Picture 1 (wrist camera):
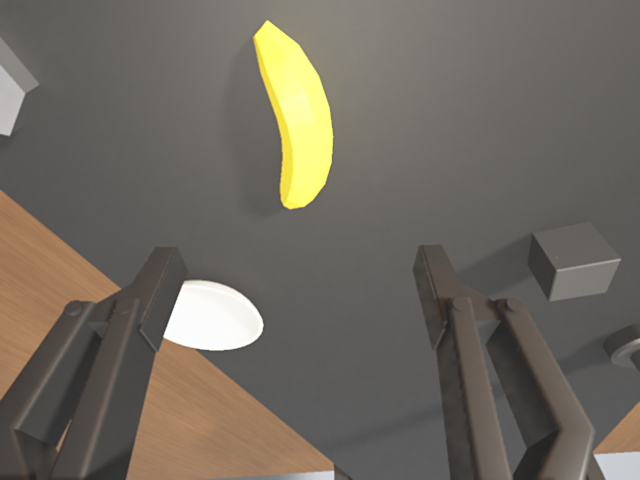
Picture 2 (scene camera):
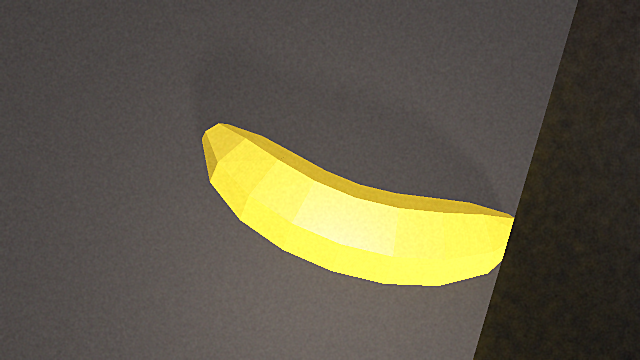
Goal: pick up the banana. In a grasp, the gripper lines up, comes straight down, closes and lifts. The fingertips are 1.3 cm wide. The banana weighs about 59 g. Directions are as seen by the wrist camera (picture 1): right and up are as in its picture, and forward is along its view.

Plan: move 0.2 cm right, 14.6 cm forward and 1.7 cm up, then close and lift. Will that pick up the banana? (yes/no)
no

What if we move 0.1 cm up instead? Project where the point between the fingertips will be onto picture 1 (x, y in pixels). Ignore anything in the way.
(298, 255)

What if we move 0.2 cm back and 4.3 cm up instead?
(297, 138)

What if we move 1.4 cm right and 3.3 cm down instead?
(337, 349)

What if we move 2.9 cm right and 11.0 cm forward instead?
(350, 249)

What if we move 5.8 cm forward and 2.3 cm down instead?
(305, 295)

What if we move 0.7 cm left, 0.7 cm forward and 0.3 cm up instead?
(280, 250)

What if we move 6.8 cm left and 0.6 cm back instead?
(99, 259)

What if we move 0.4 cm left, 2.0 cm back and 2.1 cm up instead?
(280, 193)
